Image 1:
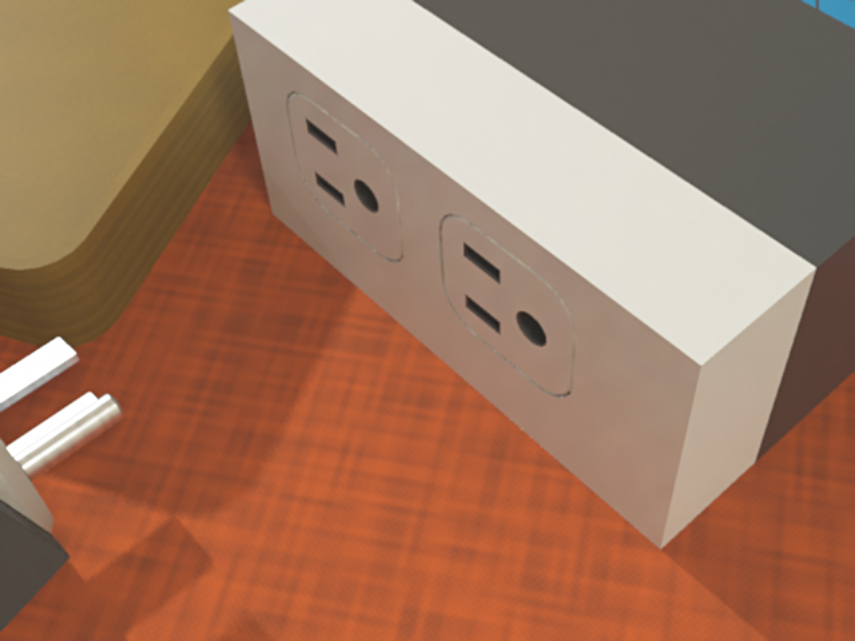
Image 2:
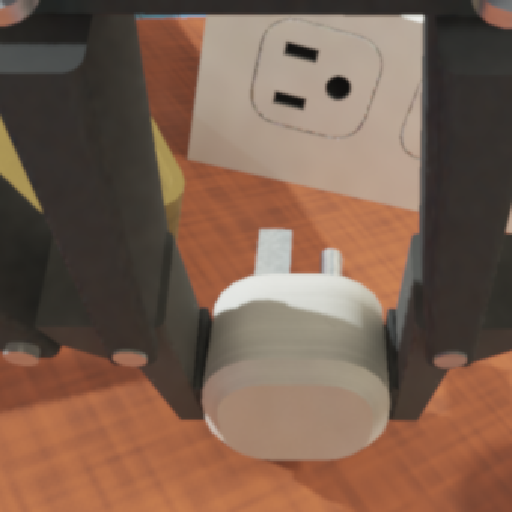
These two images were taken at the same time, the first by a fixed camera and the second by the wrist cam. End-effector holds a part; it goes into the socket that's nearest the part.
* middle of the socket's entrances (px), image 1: [344, 178]
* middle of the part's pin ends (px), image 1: [100, 388]
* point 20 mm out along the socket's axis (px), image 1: [251, 238]
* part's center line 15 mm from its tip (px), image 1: [19, 443]
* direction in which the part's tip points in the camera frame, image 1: [0.74, -0.55, 0.38]
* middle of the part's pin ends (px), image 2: [302, 256]
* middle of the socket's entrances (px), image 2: [315, 82]
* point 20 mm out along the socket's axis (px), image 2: [314, 126]
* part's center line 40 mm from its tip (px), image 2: [296, 412]
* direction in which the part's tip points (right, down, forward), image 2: [0.01, -0.76, 0.65]
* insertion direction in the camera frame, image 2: [0.01, -0.76, 0.65]
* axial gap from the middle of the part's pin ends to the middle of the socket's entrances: 53.0 mm
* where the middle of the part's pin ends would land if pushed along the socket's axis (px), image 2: [307, 120]
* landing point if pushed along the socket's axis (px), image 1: [352, 221]
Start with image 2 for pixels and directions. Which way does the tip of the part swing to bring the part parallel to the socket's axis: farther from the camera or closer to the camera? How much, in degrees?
0 degrees
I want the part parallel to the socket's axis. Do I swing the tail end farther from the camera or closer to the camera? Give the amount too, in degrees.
0 degrees
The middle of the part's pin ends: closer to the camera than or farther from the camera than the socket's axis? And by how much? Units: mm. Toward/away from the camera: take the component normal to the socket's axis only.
farther, 10.1 mm
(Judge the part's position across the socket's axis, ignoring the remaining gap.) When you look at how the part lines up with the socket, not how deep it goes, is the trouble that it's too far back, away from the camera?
Yes
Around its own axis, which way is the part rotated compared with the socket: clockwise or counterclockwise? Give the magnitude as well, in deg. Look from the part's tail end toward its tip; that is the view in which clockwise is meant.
counterclockwise, 15 degrees
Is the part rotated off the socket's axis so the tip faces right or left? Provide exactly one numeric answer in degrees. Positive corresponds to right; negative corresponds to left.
0
